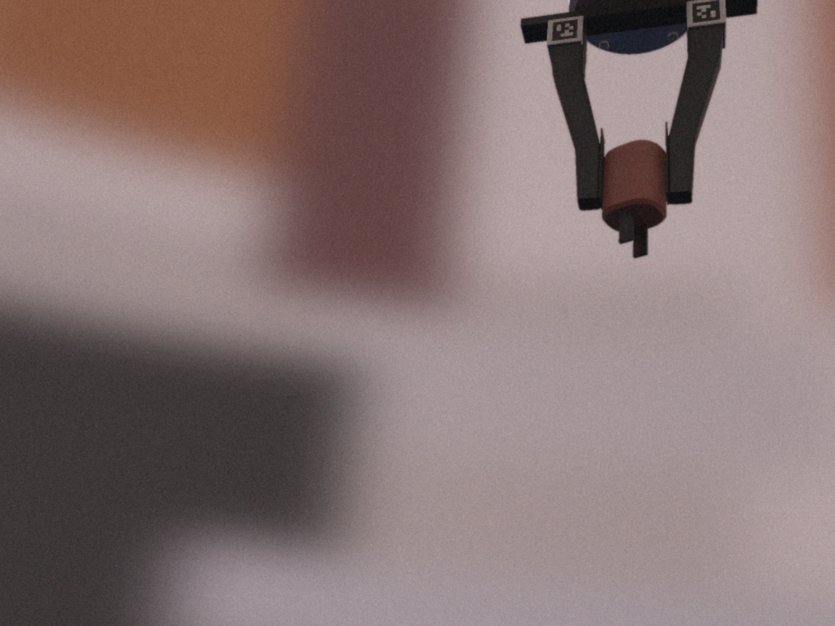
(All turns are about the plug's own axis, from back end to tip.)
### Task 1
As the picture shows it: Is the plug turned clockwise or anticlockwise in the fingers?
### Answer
Anticlockwise
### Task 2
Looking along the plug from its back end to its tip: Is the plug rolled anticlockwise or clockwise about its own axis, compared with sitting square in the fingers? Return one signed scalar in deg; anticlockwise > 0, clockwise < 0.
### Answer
-23
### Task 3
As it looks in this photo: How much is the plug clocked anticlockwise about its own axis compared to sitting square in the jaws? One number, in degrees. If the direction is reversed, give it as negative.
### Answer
23
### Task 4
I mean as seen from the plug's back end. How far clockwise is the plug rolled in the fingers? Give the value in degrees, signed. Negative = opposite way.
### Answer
23
